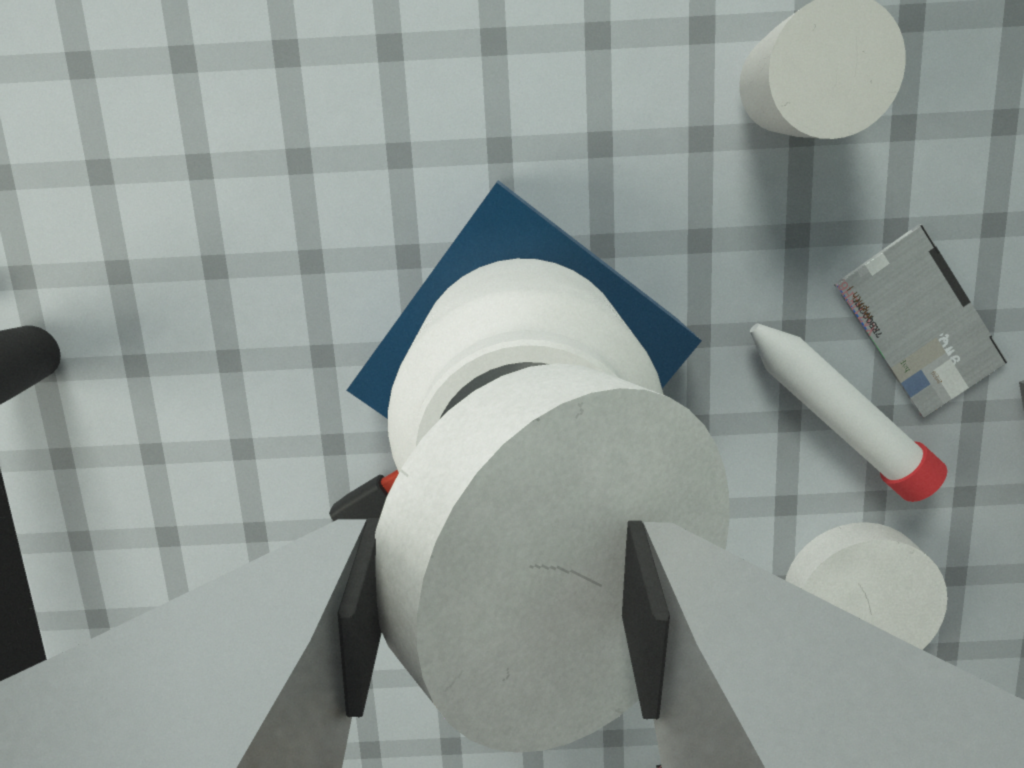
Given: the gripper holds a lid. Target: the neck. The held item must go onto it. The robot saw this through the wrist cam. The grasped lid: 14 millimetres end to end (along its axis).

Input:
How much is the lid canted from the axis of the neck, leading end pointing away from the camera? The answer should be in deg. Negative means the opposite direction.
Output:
-4
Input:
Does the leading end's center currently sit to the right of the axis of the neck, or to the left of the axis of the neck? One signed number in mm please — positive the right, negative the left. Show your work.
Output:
Leading end at (533, 533), neck at (529, 456)
Gap along the axis ≈ 40.0 mm
Pushed straight on, it lands at (527, 440)
Its miss has a component of 0.4 px to the left
Scale that way ≈ 5.16 px/mm
Offset = 0.4 / 5.16 = 0.1 mm
So: -0.1
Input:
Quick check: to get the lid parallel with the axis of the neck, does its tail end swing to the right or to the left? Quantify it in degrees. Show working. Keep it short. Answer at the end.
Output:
Leading end at (533, 533)
10 mm back along its center line: (575, 563)
If it were straight, that would be at (536, 567)
The difference has a component of 39.9 px to the right
At about 7.5 px/mm, that's 39.9 / 7.5 = 5.3 mm
Its tail end leans asin(5.3 / 10) = 32° that way, so its leading end points to the left
So: Left, 32 degrees
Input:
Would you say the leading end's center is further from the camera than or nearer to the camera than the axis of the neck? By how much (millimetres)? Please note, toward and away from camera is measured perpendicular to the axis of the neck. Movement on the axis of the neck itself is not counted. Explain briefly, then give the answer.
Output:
Leading end at (533, 533), neck at (529, 456)
Gap along the axis ≈ 40.0 mm
Pushed straight on, it lands at (527, 440)
Its miss has a component of 15.3 px nearer to the camera
Scale that way ≈ 4.86 px/mm
Offset = 15.3 / 4.86 = 3.1 mm
So: Nearer, 3.1 mm
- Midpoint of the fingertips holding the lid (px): (504, 565)
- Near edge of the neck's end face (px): (521, 345)
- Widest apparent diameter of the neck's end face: 226 px
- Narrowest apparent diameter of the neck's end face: 212 px
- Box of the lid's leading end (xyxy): [370, 364, 664, 692]
